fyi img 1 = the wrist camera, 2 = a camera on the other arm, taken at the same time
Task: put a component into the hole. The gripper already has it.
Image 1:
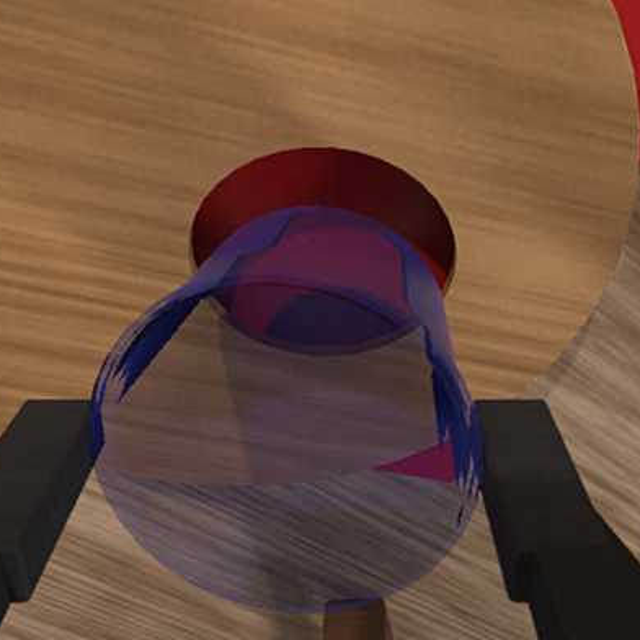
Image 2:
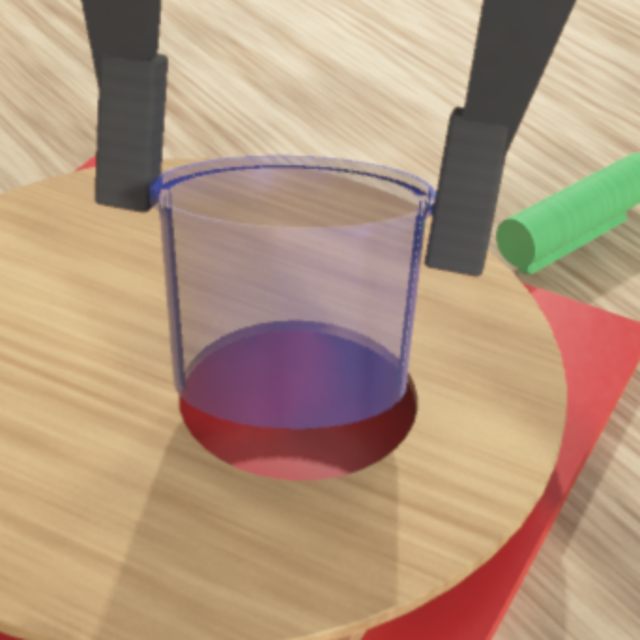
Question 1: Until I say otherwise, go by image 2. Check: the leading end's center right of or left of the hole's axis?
Left

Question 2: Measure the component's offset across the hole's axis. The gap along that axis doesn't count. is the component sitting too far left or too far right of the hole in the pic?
too far left

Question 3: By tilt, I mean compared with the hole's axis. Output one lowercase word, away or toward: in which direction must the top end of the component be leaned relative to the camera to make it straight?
toward

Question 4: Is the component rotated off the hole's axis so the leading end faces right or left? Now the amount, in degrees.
1 degree right

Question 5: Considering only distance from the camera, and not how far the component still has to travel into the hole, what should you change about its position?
Move it farther from the camera

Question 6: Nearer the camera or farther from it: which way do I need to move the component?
Farther from it.
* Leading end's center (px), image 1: [318, 327]
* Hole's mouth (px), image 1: [322, 262]
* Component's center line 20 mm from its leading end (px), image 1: [301, 386]
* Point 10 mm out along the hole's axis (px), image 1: [319, 299]
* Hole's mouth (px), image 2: [298, 394]
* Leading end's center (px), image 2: [290, 378]
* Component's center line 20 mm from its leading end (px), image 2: [292, 281]
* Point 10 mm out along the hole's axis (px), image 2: [300, 357]
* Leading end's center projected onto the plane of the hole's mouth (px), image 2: [289, 415]
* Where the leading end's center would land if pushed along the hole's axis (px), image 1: [320, 290]

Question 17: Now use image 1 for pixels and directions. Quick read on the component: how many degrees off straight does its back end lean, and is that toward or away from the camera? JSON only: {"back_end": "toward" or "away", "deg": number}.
{"back_end": "toward", "deg": 17}

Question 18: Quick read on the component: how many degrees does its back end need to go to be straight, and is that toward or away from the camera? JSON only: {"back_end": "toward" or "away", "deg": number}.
{"back_end": "away", "deg": 17}
